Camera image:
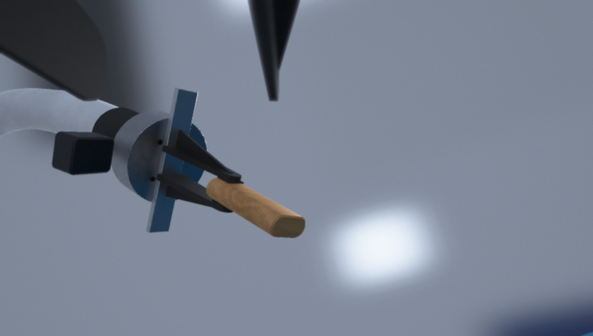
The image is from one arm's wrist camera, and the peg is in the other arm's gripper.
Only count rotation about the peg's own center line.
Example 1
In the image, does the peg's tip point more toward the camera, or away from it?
toward

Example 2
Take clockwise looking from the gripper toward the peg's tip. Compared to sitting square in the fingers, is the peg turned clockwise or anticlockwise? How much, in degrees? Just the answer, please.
anticlockwise, 6°

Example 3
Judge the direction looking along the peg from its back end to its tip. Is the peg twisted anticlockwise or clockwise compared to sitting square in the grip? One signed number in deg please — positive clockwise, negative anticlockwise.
-6
